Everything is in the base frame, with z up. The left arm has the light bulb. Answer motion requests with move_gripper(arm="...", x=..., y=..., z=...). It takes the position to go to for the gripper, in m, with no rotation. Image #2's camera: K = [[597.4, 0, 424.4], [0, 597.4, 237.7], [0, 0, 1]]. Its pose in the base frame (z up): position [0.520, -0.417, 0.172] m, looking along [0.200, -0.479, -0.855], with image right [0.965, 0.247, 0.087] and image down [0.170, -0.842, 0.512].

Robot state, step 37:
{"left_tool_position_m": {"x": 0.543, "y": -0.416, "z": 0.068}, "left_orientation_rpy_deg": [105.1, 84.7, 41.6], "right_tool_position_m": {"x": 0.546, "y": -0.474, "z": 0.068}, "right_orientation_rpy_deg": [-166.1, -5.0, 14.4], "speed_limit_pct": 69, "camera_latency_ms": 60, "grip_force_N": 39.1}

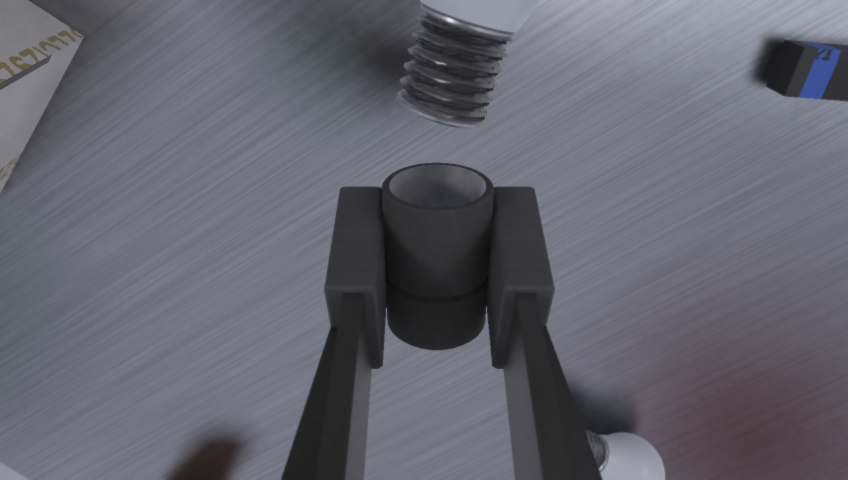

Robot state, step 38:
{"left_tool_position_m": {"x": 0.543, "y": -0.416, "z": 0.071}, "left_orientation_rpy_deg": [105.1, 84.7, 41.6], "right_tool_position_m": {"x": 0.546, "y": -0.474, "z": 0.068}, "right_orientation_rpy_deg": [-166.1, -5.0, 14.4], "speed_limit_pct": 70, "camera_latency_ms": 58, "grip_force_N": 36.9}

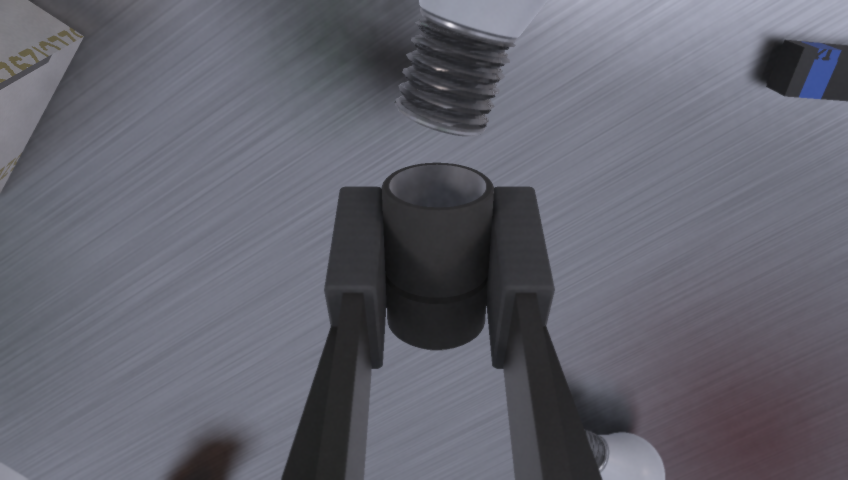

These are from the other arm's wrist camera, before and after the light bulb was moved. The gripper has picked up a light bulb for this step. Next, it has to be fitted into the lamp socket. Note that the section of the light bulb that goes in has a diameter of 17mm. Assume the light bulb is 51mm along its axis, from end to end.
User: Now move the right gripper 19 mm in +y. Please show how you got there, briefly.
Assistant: Now at {"x": 0.546, "y": -0.474, "z": 0.068}
Move by {"x": 0.000, "y": 0.019, "z": 0.000}
x: 0.546 + 0.000 = 0.546
y: -0.474 + 0.019 = -0.455
z: 0.068 + 0.000 = 0.068
So: move_gripper(arm="right", x=0.546, y=-0.455, z=0.068)

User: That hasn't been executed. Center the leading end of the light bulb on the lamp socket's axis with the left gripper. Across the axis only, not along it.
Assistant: move_gripper(arm="left", x=0.543, y=-0.416, z=0.073)
